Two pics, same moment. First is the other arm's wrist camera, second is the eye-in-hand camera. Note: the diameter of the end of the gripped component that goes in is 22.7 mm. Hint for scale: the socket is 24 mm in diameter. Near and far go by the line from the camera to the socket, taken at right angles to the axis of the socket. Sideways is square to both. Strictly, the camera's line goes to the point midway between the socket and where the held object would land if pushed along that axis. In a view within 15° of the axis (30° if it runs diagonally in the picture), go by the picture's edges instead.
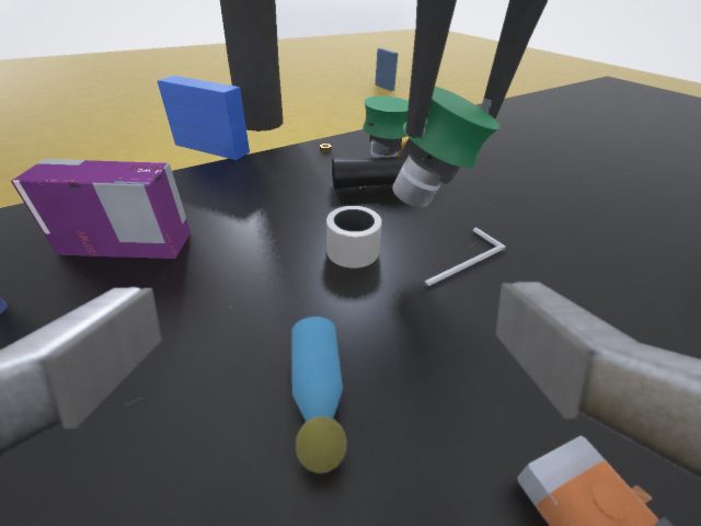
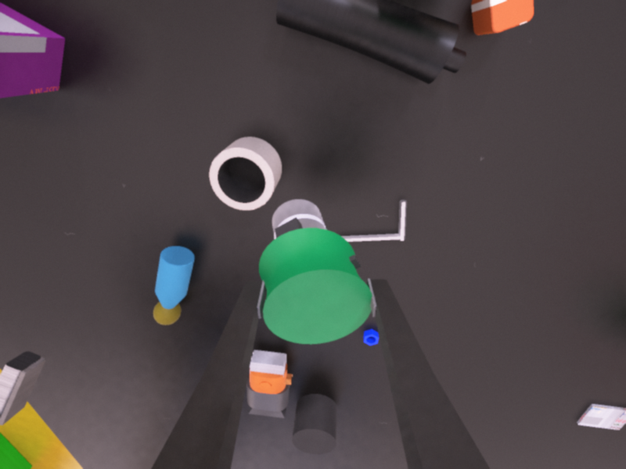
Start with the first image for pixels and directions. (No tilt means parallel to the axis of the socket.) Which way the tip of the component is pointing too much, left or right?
It points too much to the left.
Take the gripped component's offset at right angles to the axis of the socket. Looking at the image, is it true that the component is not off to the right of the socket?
No
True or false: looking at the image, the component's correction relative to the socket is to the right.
False
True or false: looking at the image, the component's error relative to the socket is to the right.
True
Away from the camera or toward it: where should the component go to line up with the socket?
Toward it
